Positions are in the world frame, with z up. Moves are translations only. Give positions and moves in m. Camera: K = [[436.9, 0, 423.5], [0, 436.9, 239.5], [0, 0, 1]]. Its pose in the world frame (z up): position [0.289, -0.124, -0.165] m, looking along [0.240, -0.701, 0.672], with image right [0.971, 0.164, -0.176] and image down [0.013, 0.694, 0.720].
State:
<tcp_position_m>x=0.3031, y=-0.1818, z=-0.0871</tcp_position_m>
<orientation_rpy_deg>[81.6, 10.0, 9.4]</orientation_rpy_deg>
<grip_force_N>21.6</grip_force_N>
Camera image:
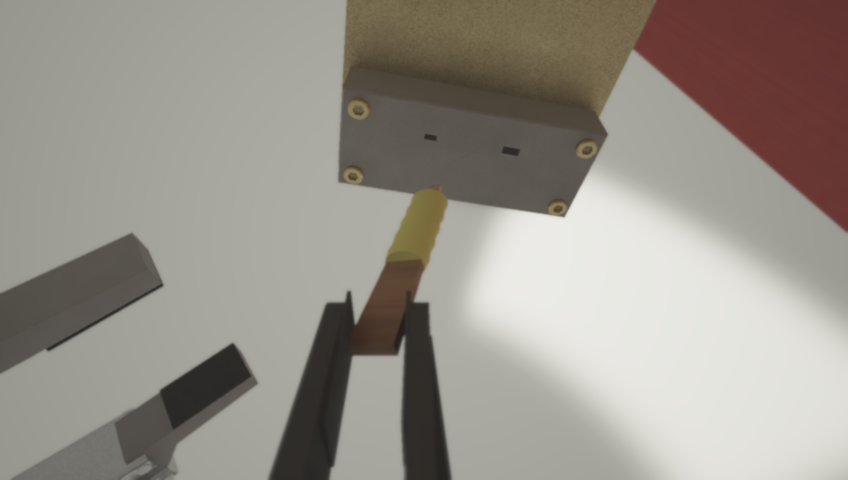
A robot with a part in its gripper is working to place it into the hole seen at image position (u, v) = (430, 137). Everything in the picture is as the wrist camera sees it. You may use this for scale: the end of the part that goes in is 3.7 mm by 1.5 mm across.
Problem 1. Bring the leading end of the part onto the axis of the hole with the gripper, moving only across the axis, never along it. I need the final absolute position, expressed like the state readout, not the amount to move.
x=0.2996, y=-0.1825, z=-0.0962
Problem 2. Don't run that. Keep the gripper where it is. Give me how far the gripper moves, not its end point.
x=0.0000, y=0.0000, z=0.0000
